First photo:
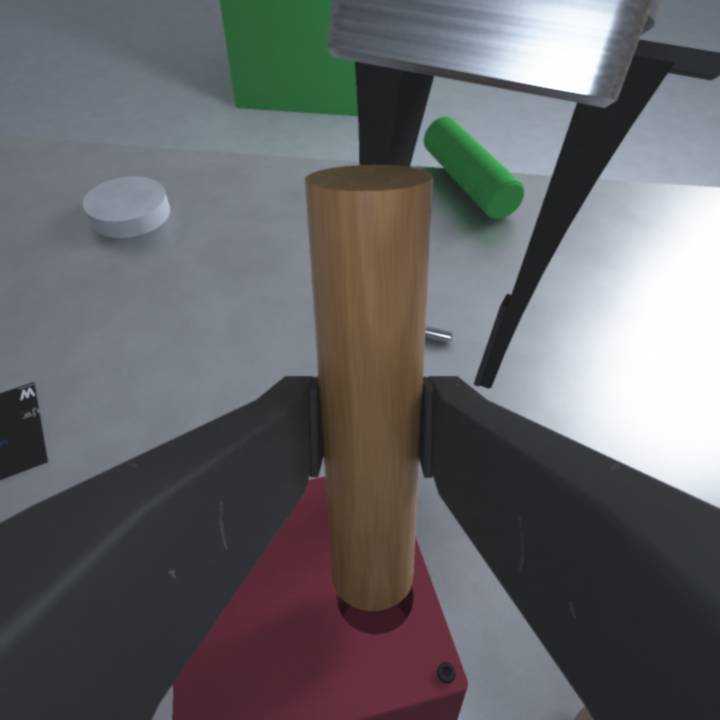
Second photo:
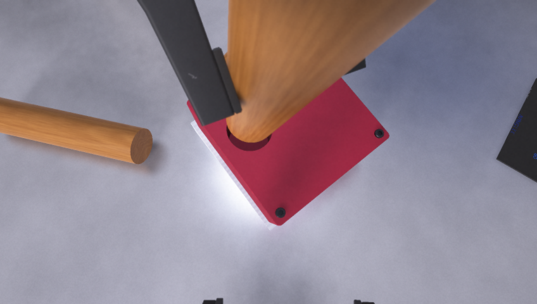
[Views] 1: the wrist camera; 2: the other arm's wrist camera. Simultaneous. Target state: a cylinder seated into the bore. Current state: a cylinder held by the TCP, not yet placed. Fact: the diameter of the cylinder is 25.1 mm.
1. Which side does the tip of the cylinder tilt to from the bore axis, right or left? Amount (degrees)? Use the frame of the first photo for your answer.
0°
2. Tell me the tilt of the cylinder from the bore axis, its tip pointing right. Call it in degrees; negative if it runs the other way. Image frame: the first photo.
0
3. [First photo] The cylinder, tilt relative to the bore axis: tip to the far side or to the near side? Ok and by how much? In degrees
9° to the near side
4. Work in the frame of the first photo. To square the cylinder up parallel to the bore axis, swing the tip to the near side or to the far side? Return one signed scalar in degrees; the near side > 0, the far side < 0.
-9
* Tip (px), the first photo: (372, 573)
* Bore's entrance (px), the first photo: (374, 594)
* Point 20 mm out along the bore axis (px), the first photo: (374, 562)
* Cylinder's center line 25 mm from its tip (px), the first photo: (371, 516)
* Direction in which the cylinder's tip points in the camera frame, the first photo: [0.02, 0.86, 0.50]
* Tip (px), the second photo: (251, 117)
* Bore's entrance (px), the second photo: (249, 128)
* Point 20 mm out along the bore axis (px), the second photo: (250, 116)
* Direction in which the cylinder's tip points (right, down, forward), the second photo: [-0.16, 0.08, 0.98]
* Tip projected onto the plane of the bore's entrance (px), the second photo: (250, 126)
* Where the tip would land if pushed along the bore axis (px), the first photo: (372, 596)
